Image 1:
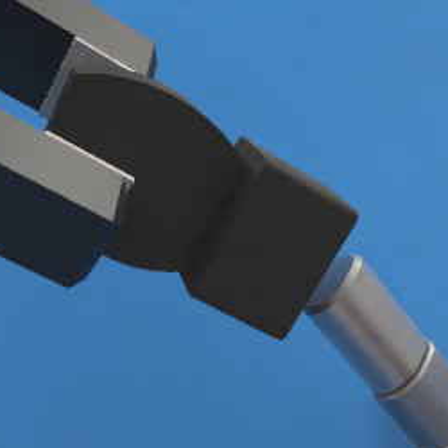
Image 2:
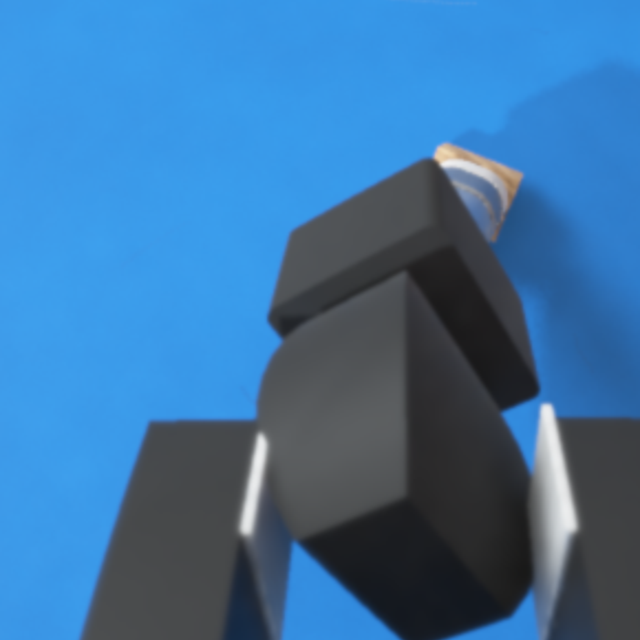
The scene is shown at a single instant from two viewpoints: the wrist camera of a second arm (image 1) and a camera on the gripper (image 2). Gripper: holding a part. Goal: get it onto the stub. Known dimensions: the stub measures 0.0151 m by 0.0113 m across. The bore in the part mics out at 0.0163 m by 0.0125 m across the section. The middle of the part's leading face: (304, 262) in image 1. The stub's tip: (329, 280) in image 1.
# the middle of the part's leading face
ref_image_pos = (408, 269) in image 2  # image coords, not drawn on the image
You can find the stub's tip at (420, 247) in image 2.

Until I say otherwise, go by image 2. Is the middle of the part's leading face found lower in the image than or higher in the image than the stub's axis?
Lower

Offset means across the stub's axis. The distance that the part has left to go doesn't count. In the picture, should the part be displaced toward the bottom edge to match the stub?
No
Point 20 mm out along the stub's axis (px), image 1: (261, 199)

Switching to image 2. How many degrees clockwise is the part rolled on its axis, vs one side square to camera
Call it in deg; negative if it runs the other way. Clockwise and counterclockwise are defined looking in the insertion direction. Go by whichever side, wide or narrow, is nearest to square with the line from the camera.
-30
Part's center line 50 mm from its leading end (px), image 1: (54, 125)
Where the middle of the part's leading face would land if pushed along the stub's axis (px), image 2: (415, 260)
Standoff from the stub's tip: 5 mm

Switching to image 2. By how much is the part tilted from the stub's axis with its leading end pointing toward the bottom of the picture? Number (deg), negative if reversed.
-16

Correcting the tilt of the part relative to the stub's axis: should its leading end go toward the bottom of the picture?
Yes

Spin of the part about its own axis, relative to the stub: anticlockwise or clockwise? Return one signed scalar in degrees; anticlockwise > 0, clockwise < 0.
-41

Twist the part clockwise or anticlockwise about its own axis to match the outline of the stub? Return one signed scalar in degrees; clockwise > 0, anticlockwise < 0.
-41
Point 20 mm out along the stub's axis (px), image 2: (390, 283)
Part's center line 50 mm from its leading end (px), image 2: (409, 576)
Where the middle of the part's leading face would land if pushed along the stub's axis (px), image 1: (321, 282)

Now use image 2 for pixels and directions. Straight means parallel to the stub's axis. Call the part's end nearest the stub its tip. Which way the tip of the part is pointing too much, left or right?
It points too much to the left.

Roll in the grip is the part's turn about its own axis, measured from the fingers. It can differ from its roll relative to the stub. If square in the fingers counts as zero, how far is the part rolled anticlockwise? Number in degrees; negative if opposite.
30

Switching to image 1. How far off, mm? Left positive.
1 mm

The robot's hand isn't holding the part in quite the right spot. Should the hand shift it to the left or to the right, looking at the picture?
It should shift it to the right.

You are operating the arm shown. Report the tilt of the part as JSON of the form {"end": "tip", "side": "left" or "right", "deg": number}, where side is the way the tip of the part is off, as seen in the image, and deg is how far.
{"end": "tip", "side": "right", "deg": 19}
